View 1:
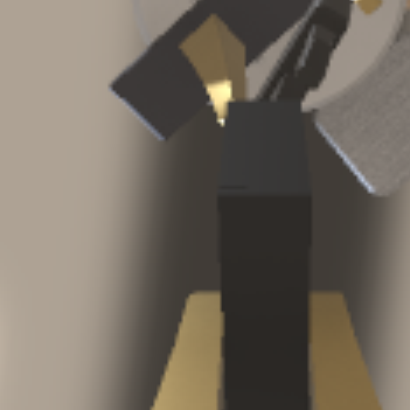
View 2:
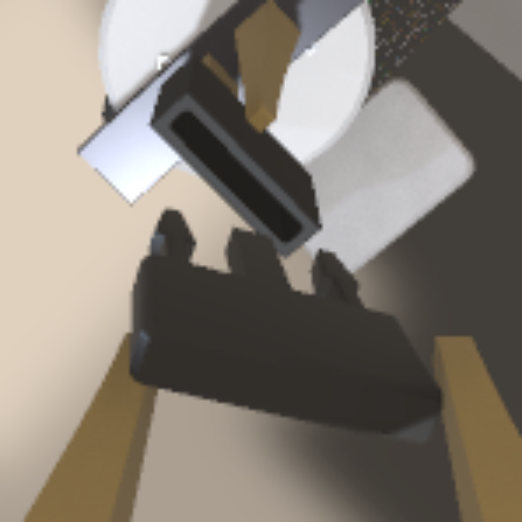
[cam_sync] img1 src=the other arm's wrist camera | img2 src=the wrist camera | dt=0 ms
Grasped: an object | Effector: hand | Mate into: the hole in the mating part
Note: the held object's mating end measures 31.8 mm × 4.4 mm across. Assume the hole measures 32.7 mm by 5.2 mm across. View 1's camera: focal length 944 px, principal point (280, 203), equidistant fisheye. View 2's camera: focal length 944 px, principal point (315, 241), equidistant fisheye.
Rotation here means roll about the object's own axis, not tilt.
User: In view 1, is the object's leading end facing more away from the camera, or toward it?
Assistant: toward

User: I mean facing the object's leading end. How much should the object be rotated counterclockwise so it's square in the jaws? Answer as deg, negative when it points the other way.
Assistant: -17.8
